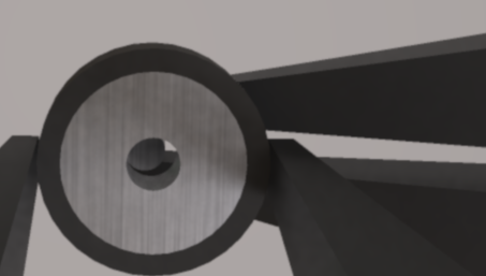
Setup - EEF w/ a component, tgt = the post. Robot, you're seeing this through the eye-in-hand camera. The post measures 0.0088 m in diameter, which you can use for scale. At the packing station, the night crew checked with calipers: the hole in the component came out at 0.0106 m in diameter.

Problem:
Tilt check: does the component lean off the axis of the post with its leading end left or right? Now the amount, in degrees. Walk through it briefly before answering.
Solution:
Leading end at [151, 151]
10 mm back along its center line: [153, 163]
If it were straight, that would be at [150, 163]
The difference has a component of 2.9 px right
At about 5.15 px/mm, that's 2.9 / 5.15 = 0.6 mm
Its tail end leans asin(0.6 / 10) = 3° that way, so its leading end points left
Answer: left, 3°
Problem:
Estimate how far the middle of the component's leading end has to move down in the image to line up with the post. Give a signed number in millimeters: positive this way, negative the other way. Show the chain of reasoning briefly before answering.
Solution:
Leading end at [151, 151], post at [144, 149]
Gap along the axis ≈ 3.9 mm
Pushed straight on, it lands at [151, 146]
Its miss has a component of 3.2 px up in the image
Scale that way ≈ 4.66 px/mm
Offset = 3.2 / 4.66 = 0.7 mm
Answer: 0.7
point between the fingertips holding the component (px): [151, 154]
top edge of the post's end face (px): [144, 129]
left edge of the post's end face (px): [123, 149]
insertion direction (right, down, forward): [0.07, -0.12, 0.99]
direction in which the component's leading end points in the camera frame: [0.01, -0.13, 0.99]
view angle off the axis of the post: 13°
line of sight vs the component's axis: 14°
